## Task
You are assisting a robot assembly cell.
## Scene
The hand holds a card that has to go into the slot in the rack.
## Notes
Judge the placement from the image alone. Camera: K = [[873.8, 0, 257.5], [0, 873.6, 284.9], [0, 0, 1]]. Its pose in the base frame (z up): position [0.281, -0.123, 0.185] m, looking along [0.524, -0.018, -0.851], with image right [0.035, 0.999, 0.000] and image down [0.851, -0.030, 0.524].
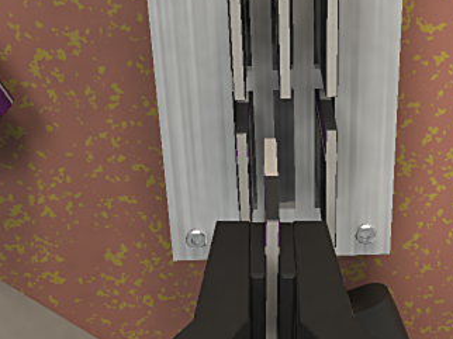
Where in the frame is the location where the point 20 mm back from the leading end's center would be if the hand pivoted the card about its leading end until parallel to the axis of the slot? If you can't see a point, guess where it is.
x=270, y=251
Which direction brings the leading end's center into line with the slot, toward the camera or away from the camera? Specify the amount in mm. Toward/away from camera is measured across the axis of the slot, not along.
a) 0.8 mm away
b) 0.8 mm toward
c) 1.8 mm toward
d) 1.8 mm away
c
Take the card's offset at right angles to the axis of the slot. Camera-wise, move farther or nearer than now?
Nearer
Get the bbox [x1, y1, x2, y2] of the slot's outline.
[273, 89, 295, 209]
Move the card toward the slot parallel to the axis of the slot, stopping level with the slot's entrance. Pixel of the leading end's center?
x=268, y=160
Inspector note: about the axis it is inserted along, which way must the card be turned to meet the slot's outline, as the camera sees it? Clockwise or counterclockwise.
counterclockwise
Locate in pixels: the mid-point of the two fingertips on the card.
x=270, y=264
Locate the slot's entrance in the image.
x=284, y=151
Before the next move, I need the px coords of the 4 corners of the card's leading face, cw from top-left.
x=264, y=138, x=275, y=138, x=274, y=254, x=263, y=254
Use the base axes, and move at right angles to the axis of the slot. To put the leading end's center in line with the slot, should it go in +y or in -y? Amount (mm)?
+y, 3.4 mm
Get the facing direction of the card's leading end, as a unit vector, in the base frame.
[0.00, 0.00, -1.00]
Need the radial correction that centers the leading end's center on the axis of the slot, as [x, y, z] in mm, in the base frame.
[-1.8, 3.4, 0.0]
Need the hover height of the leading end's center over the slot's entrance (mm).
17.7 mm
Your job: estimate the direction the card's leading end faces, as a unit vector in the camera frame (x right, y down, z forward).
[0.00, -0.52, 0.85]
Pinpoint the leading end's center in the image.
x=269, y=198
